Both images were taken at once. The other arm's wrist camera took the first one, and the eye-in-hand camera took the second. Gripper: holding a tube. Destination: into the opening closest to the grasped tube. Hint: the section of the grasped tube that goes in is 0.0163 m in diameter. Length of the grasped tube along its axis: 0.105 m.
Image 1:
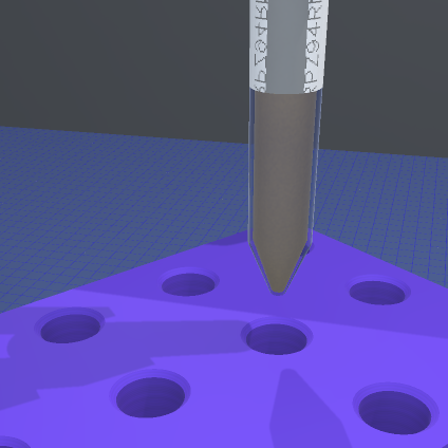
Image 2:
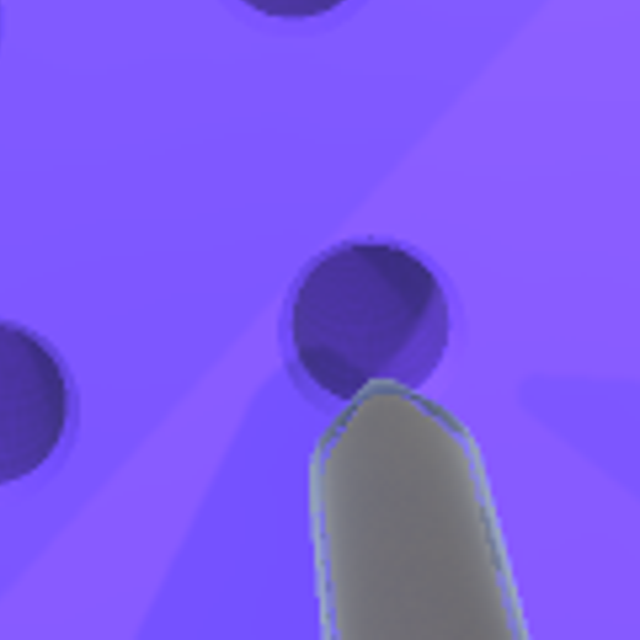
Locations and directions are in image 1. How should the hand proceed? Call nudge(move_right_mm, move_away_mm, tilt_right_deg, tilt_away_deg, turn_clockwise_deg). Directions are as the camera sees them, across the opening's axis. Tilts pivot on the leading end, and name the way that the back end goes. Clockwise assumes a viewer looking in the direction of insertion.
nudge(0.1, -0.2, 0, 0, 0)
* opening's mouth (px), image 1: (276,334)
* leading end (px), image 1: (277,291)
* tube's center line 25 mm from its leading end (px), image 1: (281,202)
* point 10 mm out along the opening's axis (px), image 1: (277,303)
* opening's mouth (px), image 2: (372,331)
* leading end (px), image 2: (381,398)
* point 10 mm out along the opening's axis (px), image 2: (380,380)
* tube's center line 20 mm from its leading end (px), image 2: (402,518)
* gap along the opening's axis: 13.3 mm
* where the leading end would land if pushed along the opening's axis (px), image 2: (370,331)
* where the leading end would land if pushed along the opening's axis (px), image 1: (276,334)
